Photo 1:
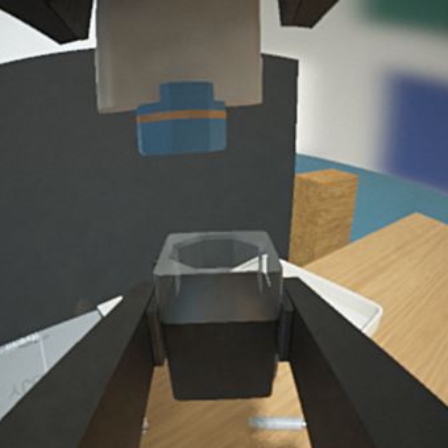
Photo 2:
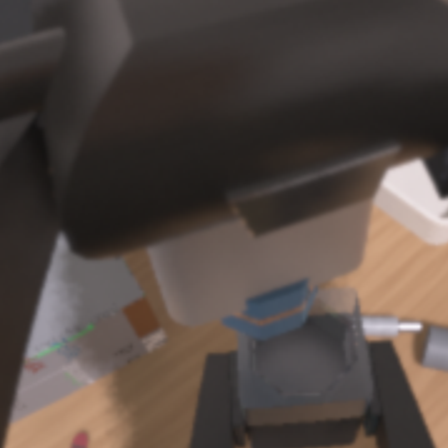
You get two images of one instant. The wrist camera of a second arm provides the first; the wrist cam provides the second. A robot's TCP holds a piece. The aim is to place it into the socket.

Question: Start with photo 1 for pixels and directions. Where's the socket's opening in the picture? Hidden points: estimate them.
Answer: [218, 249]

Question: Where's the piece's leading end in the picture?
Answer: [181, 151]

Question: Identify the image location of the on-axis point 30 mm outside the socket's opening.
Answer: [214, 94]

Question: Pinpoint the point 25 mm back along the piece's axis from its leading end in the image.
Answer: [177, 22]

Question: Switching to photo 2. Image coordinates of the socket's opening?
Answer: [301, 345]

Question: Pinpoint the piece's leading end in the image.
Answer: [263, 294]

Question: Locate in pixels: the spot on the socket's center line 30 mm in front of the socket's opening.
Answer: [305, 255]

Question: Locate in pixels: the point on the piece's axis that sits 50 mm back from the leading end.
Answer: [245, 16]

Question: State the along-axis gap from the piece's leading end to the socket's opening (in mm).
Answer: 20 mm

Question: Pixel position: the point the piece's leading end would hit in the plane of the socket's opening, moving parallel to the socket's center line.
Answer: [267, 347]

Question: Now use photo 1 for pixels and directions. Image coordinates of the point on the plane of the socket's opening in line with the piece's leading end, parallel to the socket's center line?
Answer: [187, 250]

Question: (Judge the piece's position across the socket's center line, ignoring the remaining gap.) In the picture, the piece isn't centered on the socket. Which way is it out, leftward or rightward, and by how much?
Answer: Leftward, 6 mm

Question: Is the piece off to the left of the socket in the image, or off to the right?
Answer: It's off to the left.

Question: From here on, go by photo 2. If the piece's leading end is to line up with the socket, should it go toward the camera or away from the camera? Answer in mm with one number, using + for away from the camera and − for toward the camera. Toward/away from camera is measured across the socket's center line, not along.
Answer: 0
